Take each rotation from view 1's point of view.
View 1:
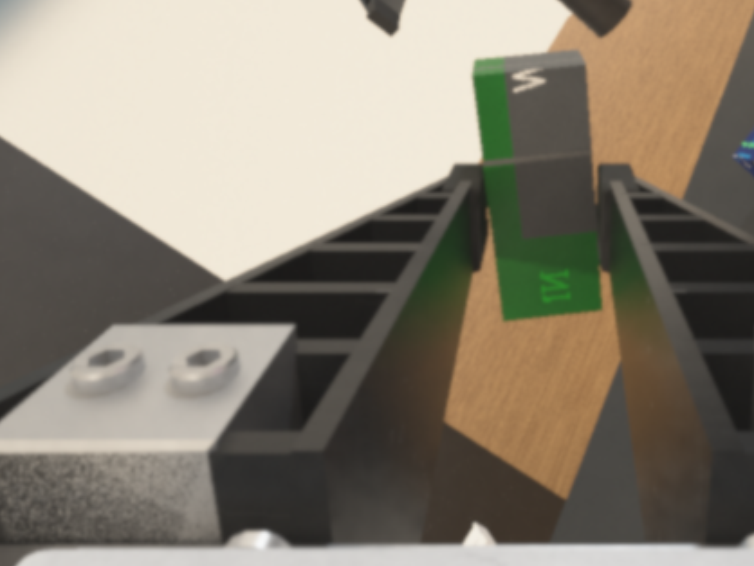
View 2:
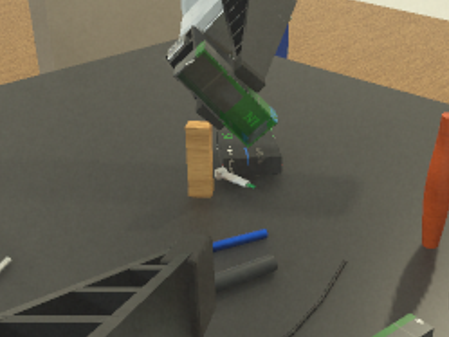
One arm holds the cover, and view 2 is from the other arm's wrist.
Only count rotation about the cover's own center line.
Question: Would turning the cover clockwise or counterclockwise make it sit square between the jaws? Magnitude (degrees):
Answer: clockwise, 5 deg
